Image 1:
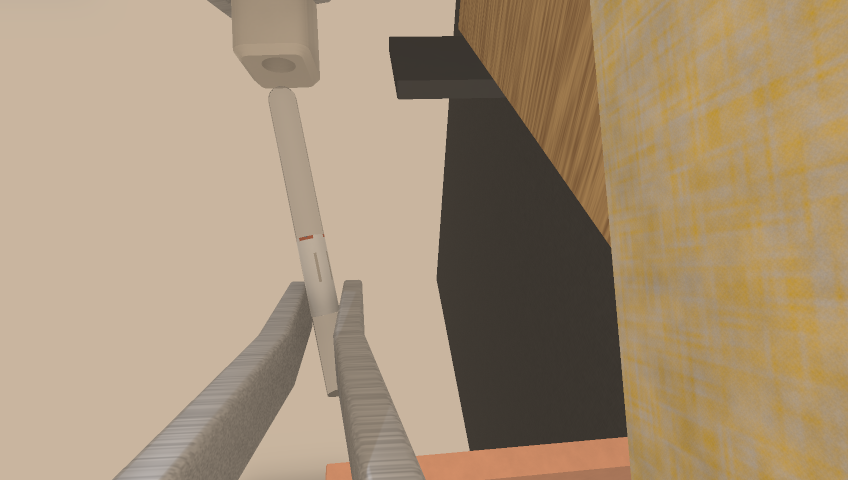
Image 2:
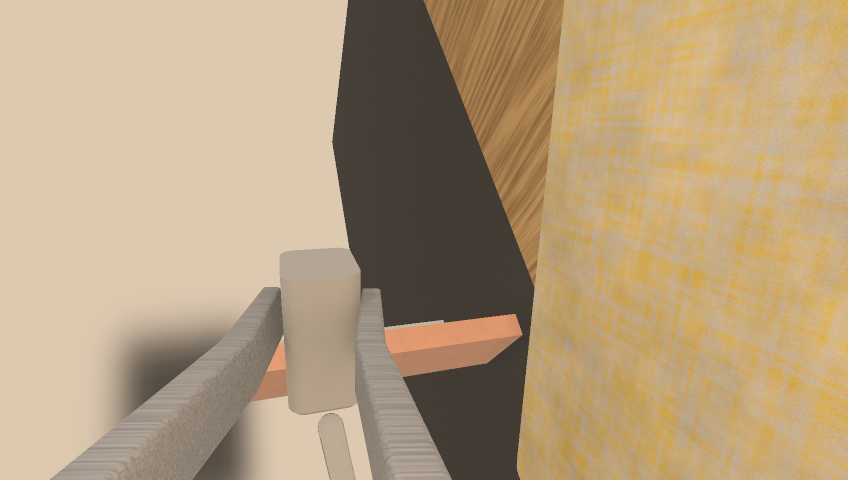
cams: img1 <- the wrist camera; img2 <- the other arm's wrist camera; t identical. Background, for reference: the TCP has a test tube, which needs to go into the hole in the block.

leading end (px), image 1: [279, 87]
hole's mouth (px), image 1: [278, 65]
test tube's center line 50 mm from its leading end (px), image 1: [312, 249]
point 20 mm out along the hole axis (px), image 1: [281, 130]
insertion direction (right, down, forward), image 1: [-0.06, -1.00, 0.06]
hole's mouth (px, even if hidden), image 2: [327, 397]
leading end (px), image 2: [328, 416]
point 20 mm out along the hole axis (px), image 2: [329, 450]
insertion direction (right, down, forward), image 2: [0.02, -0.96, -0.27]
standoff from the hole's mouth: 6.9 mm
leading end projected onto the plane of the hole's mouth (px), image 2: [327, 397]
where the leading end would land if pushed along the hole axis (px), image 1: [279, 65]
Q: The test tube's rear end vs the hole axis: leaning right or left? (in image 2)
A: right
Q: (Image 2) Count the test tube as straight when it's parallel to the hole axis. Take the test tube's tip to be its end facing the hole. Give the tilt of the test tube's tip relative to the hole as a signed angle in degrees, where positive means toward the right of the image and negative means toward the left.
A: -9°
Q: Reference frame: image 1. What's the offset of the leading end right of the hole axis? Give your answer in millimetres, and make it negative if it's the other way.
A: 0.0
